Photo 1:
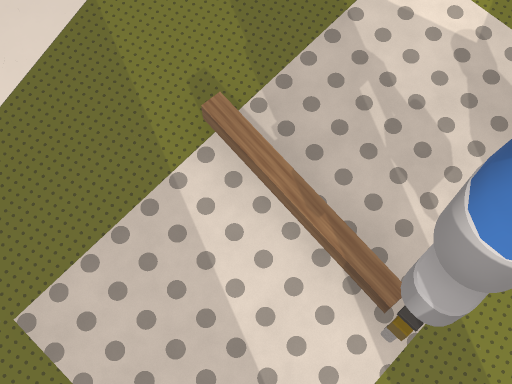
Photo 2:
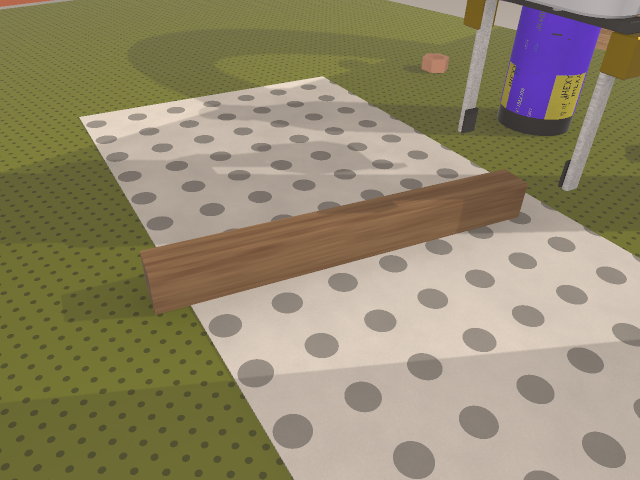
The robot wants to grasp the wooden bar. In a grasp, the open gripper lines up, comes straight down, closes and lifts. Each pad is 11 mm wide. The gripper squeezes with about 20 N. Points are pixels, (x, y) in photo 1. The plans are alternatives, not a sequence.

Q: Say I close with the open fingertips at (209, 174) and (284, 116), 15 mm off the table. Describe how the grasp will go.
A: It's held firmly, and lifts cleanly.

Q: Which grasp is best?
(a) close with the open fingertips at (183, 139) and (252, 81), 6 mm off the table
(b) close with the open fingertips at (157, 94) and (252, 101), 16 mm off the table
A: (a)

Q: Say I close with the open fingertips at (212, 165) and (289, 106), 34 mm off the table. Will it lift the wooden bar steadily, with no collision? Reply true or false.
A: false
